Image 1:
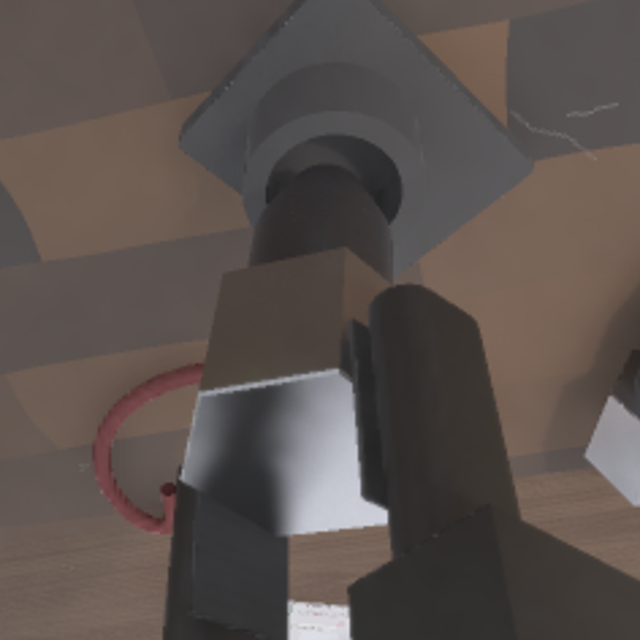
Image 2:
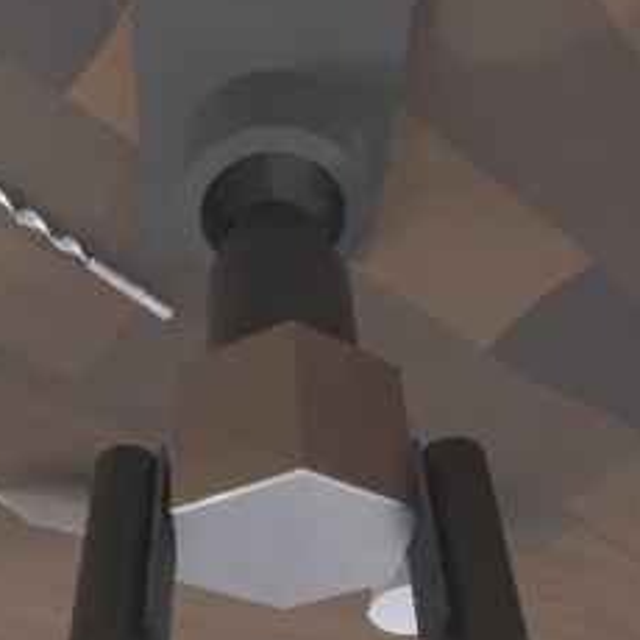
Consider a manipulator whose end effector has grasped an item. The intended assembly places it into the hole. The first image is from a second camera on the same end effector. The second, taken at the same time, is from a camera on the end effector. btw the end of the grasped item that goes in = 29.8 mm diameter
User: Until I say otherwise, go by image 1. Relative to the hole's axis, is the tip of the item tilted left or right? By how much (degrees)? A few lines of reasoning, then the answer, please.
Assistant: Tip at [326, 198]
50 mm back along its center line: [313, 347]
If it were straight, that would be at [328, 352]
The difference has a component of 14.4 px left
At about 5.32 px/mm, that's 14.4 / 5.32 = 2.7 mm
Its tail end leans asin(2.7 / 50) = 3° that way, so its tip points right
Answer: right, 3°
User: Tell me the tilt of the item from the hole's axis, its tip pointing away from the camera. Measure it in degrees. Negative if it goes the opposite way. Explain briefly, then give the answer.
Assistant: Tip at [326, 198]
50 mm back along its center line: [313, 347]
If it were straight, that would be at [328, 352]
The difference has a component of 5.3 px towards the camera
At about 3.8 px/mm, that's 5.3 / 3.8 = 1.4 mm
Its tail end leans asin(1.4 / 50) = 2° that way, so its tip points away from the camera
Answer: 2
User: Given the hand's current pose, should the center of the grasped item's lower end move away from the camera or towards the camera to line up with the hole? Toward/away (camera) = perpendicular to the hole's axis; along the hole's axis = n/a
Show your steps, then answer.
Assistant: Image 1: tip at [326, 198], hole at [333, 196]
Image 2: tip at [274, 233], hole at [273, 217]
Let g be the gap along the axis, d the offset away from image 1's camera, and s the offset to the right in image 1
s ≈ -1.8 mm
In image 1 it looks 0.5 mm out along the axis: 0.56 g + 0.83 d + 0.01 s = 0.5
In image 2 it looks 3.2 mm out along the axis: 0.58 g - 0.53 d - 0.61 s = 3.2
Solving: g = 2.6 mm, d = -1.1 mm
Answer: away
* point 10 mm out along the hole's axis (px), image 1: [334, 222]
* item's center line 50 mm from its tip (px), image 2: [284, 414]
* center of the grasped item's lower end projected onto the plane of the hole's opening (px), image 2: [274, 225]
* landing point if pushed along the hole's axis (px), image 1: [326, 191]
